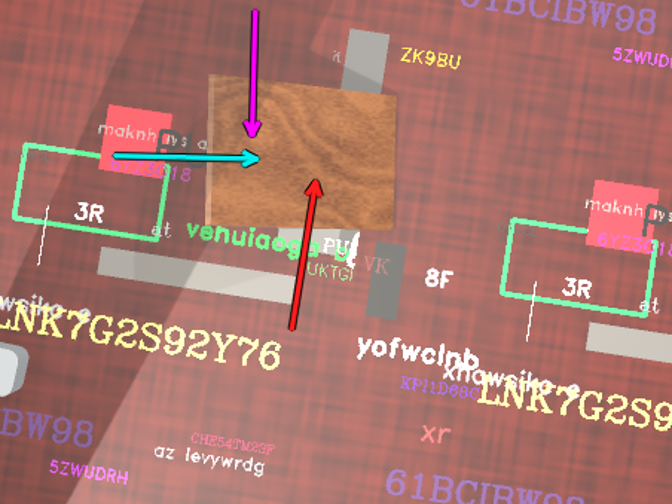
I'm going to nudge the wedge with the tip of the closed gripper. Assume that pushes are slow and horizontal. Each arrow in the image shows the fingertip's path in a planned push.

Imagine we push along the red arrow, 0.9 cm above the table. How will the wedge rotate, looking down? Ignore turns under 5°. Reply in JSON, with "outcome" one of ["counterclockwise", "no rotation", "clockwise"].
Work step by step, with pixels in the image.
The push goes from [291, 328] to [315, 182].
In the image, it goes mostly up.
The center of mass is at [281, 157].
The push's line passes right of the center of mass.
Pushing up, right of the center of mass, turns it counterclockwise.
Answer: {"outcome": "counterclockwise"}
